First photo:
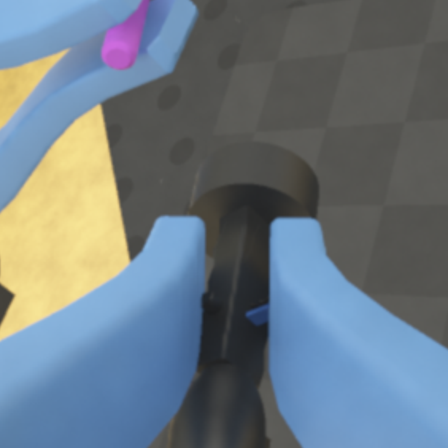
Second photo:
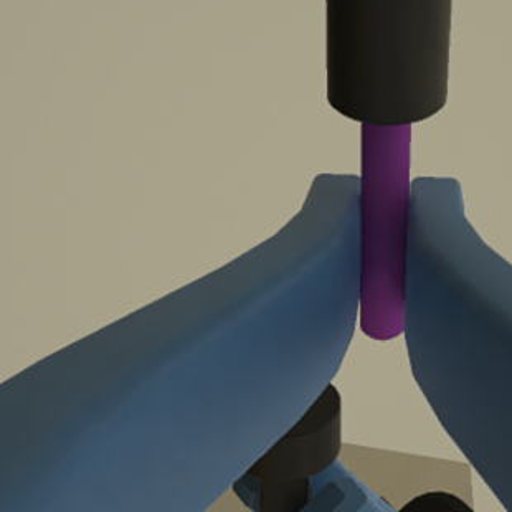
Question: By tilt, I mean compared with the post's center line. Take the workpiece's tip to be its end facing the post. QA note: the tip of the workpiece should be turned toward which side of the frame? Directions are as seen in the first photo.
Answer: Left
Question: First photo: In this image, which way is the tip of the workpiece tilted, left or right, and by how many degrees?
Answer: Right, 2 degrees
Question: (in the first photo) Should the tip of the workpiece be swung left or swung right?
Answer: It should be swung left.
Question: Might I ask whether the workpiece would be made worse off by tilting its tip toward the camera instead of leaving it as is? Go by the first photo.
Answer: Yes
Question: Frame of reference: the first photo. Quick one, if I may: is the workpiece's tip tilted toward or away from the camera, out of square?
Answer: Toward
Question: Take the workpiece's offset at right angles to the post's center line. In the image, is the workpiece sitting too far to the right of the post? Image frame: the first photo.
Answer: Yes
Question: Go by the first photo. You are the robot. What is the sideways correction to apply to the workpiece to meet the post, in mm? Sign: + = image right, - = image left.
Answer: -23.9 mm
